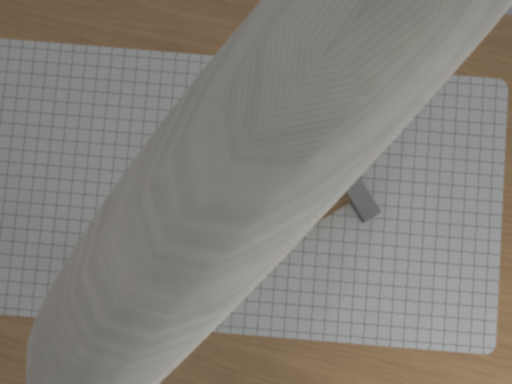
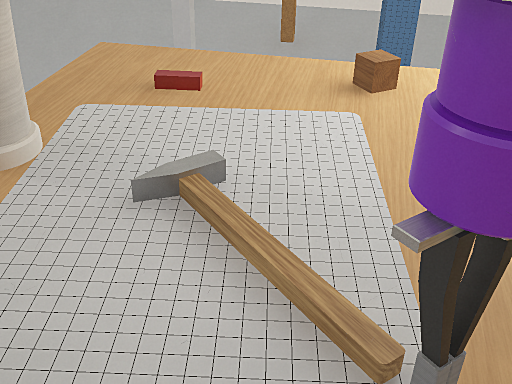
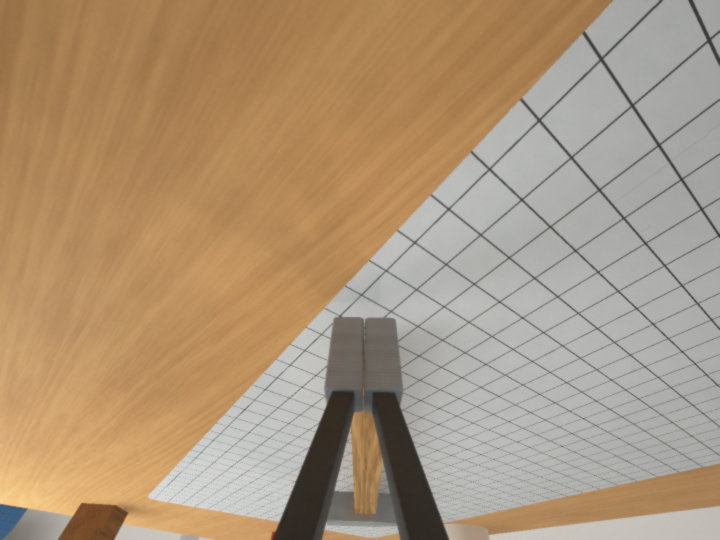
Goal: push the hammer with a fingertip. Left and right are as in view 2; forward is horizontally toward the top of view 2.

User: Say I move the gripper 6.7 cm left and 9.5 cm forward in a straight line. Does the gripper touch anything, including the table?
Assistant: Yes
